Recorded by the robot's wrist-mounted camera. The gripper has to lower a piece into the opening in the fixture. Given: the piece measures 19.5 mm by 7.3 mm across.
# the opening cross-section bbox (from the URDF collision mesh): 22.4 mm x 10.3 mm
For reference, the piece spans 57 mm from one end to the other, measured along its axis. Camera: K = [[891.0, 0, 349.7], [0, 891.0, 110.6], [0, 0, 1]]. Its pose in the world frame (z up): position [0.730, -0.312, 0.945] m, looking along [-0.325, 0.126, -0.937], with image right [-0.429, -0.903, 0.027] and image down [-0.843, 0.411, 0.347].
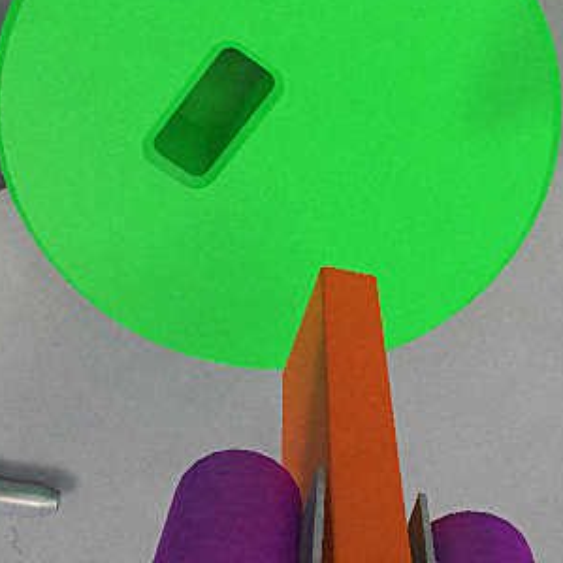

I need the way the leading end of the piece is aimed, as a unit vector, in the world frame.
[0.16, -0.05, -0.99]

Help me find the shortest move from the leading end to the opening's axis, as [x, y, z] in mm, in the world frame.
[21.6, 10.0, 0.0]

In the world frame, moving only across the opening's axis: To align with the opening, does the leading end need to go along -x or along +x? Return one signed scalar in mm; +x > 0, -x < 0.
21.6

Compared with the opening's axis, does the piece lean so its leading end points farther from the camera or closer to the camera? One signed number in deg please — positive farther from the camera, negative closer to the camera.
-9

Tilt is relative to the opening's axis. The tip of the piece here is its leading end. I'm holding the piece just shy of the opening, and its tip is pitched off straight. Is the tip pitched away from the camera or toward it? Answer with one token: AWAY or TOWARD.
TOWARD

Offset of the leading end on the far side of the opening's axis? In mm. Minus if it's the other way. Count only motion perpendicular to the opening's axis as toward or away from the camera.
12.1

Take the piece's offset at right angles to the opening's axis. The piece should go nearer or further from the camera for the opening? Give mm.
Nearer, 12.1 mm.

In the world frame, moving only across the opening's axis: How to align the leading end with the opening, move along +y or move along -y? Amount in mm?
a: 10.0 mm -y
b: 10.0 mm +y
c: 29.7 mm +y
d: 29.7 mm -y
b

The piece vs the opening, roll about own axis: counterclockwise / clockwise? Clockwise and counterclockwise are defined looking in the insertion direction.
Counterclockwise

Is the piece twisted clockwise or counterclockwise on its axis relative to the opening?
Counterclockwise

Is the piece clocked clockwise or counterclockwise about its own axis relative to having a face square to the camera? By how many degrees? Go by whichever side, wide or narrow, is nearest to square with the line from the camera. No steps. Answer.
18 degrees clockwise

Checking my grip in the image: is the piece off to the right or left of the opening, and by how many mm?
Right, 20.5 mm

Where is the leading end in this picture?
(328, 327)

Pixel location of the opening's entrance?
(212, 117)

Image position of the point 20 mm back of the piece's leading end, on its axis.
(334, 458)

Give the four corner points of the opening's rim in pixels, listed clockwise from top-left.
(226, 44), (279, 82), (198, 185), (146, 150)

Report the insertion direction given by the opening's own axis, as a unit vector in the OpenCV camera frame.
[-0.03, -0.35, 0.94]

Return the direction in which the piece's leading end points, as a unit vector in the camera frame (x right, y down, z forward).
[-0.06, -0.50, 0.87]

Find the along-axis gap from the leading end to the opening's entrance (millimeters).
36.8

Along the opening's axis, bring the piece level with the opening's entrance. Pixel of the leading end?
(327, 201)

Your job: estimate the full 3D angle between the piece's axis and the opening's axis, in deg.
10
